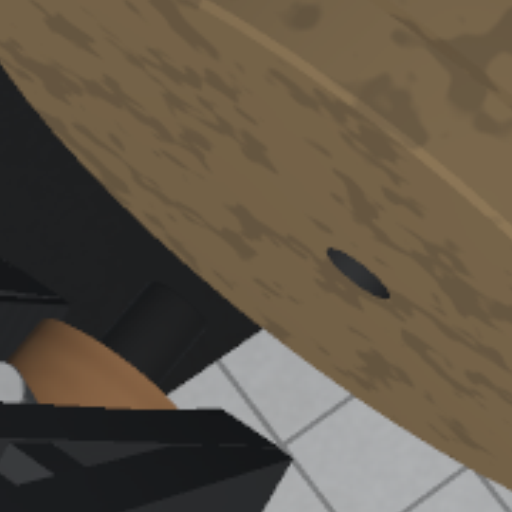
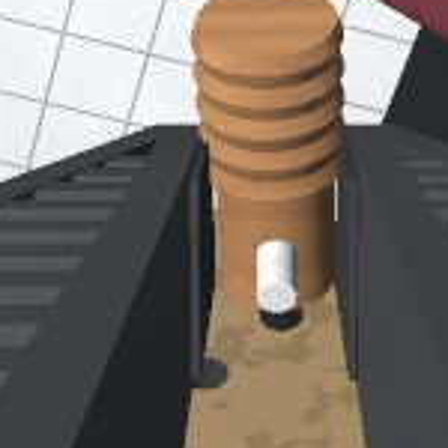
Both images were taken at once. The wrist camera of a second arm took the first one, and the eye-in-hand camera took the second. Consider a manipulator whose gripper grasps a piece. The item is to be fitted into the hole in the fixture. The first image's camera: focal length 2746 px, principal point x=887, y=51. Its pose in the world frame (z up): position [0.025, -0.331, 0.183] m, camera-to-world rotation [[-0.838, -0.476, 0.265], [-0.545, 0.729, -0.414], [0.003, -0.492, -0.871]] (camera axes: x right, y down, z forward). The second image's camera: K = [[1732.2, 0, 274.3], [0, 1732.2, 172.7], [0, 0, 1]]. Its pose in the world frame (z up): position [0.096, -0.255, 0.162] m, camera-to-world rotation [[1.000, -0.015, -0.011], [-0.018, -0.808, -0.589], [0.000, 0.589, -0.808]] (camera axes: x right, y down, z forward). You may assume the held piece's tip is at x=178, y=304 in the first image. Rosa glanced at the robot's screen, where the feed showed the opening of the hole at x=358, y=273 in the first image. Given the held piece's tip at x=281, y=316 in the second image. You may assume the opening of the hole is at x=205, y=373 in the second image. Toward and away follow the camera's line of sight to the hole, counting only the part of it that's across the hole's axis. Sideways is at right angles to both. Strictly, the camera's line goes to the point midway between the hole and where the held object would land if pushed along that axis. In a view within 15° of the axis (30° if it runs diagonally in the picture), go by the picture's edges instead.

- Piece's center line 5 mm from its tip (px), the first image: x=122, y=370
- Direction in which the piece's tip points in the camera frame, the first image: [0.53, -0.72, 0.45]
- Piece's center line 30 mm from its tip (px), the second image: x=268, y=56
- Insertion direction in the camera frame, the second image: [0.02, 0.81, 0.59]
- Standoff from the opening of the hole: 7 mm
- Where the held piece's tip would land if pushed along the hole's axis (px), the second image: x=282, y=372
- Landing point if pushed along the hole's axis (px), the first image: x=257, y=210
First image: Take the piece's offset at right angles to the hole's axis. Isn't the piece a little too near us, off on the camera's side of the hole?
No
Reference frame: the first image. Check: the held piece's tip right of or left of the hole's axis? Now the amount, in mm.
Left, 7 mm
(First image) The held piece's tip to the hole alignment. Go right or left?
Right
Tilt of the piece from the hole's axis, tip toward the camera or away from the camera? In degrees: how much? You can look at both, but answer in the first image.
Away, 2°
